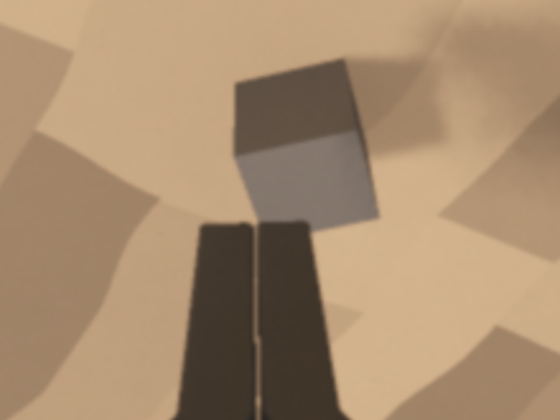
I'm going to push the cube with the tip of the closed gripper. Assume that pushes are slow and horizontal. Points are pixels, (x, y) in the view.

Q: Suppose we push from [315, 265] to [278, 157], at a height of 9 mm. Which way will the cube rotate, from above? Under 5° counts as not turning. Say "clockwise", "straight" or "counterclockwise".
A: clockwise
